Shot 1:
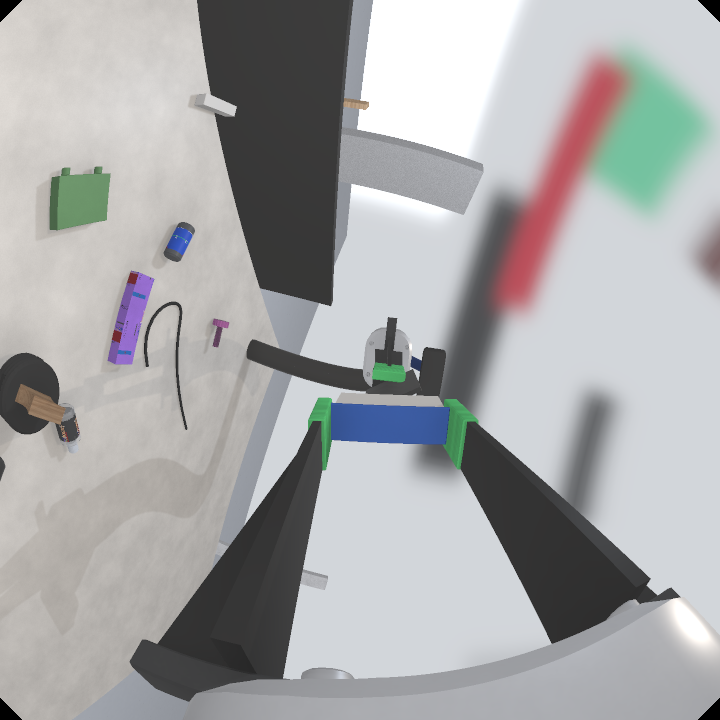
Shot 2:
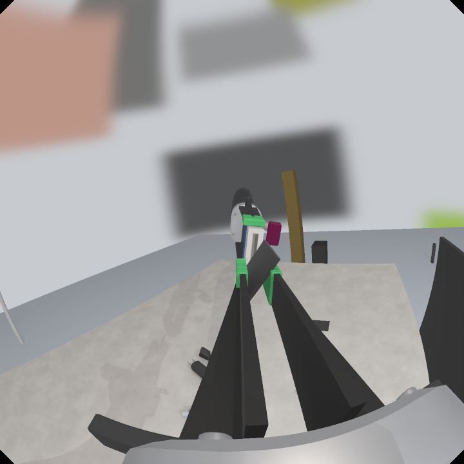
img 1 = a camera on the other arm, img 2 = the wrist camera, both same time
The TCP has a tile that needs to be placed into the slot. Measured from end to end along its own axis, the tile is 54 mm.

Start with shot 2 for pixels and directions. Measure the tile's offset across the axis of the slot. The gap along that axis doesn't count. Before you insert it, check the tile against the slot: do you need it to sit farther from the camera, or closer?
Farther

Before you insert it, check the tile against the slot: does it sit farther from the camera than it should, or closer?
Closer

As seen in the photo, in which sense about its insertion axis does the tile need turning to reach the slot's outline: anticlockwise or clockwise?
anticlockwise

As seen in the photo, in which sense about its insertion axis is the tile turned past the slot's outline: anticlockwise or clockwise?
clockwise

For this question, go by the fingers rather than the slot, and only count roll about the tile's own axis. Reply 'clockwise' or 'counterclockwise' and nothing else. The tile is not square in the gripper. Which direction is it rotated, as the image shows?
clockwise

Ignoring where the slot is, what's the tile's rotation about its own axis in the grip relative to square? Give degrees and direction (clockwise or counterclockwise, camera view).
31.9° clockwise

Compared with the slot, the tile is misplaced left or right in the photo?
Left

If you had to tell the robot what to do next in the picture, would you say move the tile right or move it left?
I'd say move it right.

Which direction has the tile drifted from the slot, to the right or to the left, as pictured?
It has drifted to the left.
